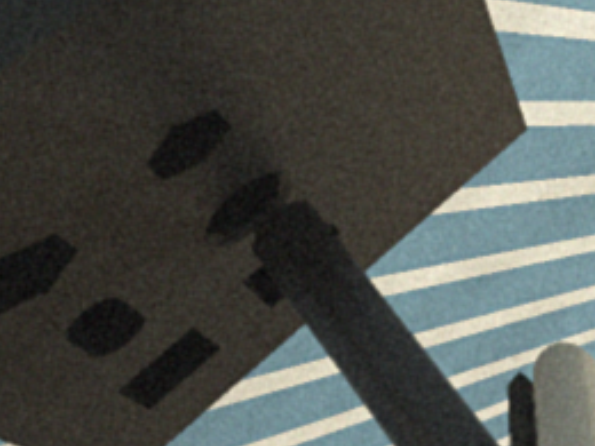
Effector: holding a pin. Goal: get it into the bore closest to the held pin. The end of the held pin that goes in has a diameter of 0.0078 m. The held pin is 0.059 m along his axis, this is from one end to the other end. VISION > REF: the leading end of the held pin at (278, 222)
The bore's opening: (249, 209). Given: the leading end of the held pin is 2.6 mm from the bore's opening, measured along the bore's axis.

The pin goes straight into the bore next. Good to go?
No. Move the pin 2 mm left and 2 mm toward the camera. Then push it straight in.

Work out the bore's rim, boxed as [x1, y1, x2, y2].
[211, 178, 284, 241]

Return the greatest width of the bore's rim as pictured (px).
89 px

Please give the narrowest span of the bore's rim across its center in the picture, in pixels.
37 px

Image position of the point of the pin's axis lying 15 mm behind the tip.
(358, 328)

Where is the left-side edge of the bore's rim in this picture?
(213, 237)

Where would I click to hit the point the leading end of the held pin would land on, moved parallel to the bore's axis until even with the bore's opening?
(266, 204)
